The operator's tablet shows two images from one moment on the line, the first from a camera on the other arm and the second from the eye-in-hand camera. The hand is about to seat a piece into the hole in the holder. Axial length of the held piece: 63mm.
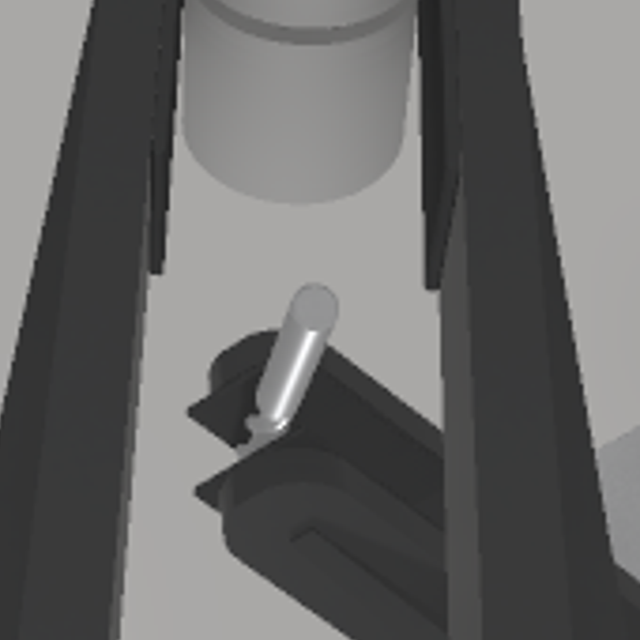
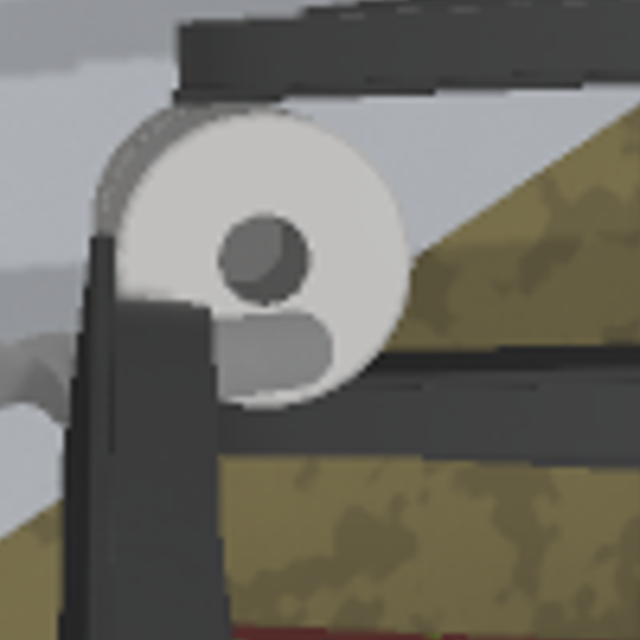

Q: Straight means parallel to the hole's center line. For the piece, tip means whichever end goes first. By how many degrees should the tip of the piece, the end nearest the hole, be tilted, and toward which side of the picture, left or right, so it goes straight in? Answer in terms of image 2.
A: 23° to the left
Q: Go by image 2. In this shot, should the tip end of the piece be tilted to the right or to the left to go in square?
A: It should be tilted to the left.
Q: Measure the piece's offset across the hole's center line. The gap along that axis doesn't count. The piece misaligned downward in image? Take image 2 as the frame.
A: Yes
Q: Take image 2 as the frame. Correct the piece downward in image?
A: No
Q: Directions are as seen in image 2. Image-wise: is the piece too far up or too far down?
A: Too far down
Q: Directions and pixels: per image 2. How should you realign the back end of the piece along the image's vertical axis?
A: Tilt it down
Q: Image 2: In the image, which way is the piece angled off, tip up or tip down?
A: Tip down
